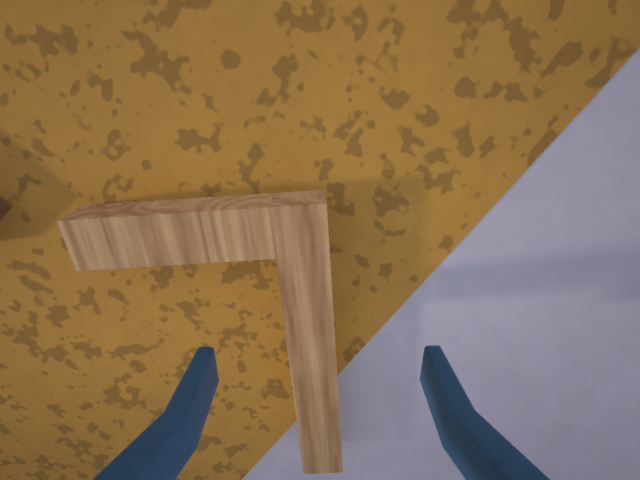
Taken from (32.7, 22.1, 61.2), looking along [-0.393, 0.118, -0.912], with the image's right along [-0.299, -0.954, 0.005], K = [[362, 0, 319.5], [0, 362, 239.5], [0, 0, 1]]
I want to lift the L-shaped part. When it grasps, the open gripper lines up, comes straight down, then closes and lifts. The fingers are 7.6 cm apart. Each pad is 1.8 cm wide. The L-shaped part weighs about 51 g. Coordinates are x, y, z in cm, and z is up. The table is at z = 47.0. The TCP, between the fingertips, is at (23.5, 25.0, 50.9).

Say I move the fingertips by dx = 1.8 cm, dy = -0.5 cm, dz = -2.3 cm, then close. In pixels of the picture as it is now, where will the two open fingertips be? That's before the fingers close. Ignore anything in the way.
(224, 289) and (410, 288)

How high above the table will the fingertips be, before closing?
1.6 cm

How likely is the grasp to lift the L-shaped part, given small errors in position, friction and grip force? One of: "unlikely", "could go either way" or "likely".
could go either way

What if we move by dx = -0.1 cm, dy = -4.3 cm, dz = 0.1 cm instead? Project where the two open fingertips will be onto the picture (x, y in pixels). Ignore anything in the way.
(329, 340) and (543, 339)

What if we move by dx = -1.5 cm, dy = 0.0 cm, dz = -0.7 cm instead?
(236, 379) and (424, 378)
